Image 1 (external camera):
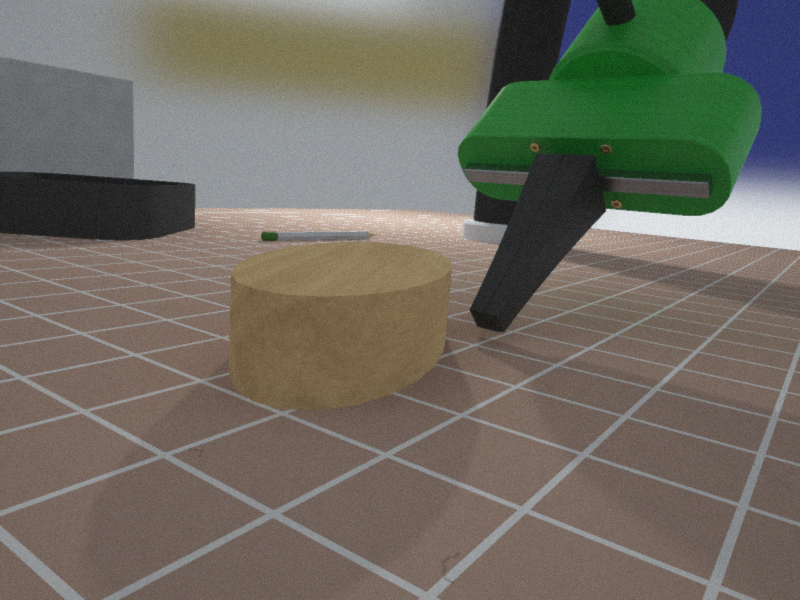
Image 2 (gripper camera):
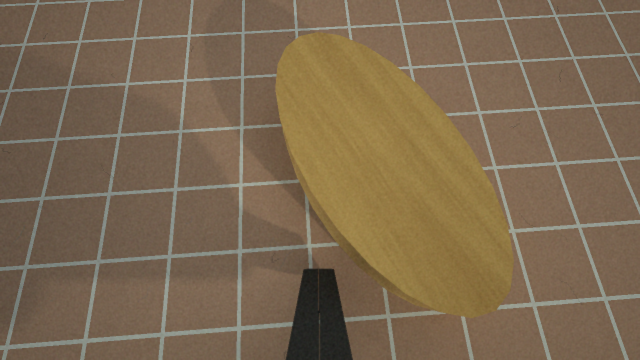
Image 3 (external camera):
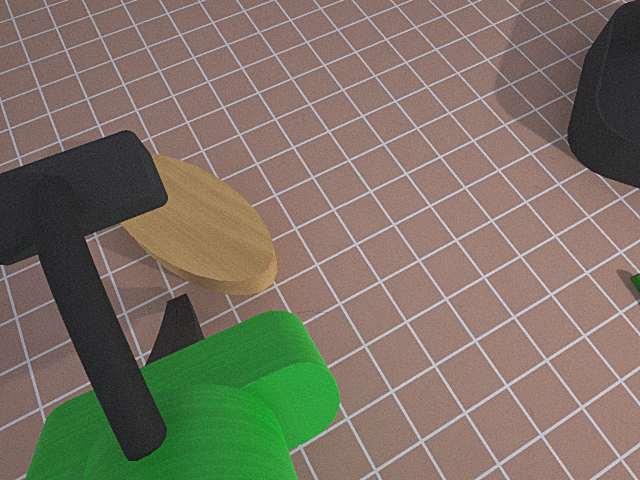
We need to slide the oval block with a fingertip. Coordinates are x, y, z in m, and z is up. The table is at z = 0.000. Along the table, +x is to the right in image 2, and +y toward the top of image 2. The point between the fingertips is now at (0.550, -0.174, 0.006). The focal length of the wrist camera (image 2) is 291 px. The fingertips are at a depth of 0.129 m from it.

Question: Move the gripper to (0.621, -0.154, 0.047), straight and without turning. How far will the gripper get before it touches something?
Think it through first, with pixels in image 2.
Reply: Path of the gripper's tip: (318, 275) to (532, 213)
Height above the table: 0.006 m to 0.047 m
After 0.013 m, a finger hits the oval block at (361, 261).
Answer: About 0.013 m
